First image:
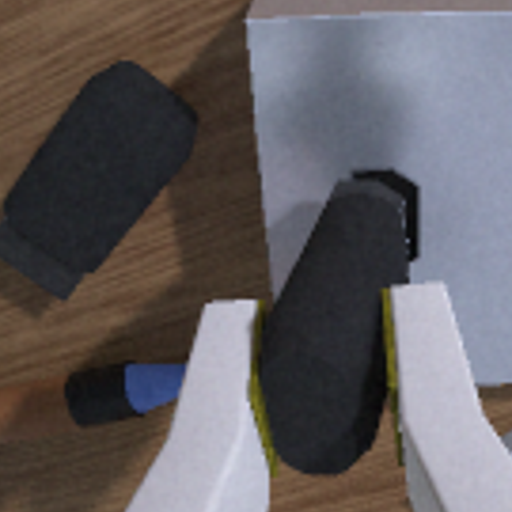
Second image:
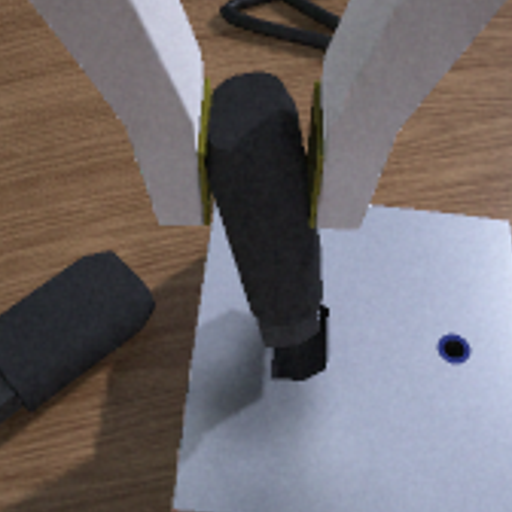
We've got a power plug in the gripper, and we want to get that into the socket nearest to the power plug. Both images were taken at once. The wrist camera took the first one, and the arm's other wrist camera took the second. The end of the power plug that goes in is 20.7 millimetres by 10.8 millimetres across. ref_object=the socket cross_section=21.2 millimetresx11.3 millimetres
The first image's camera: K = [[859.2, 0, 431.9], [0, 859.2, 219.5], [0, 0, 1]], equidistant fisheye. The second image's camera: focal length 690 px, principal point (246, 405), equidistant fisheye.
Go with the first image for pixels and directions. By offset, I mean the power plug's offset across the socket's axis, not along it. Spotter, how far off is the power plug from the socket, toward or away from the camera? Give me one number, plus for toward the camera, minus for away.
+3 mm

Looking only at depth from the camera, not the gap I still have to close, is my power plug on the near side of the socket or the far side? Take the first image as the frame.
It's on the near side.

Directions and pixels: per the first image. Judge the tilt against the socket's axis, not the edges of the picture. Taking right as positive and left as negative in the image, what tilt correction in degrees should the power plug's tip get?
-11.1°

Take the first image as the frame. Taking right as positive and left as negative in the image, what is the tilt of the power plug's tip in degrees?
11.1°

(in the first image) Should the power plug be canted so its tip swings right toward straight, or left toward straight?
Left

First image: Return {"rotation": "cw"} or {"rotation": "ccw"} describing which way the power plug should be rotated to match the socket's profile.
{"rotation": "cw"}

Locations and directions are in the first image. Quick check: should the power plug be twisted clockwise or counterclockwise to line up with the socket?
clockwise

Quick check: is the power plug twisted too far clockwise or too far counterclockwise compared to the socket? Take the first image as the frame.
counterclockwise

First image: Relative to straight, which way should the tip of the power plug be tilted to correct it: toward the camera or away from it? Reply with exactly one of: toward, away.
toward

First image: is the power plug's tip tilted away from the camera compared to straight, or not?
yes

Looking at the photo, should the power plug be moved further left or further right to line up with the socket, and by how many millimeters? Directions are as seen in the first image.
Further right, 2 mm

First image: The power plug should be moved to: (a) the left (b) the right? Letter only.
b
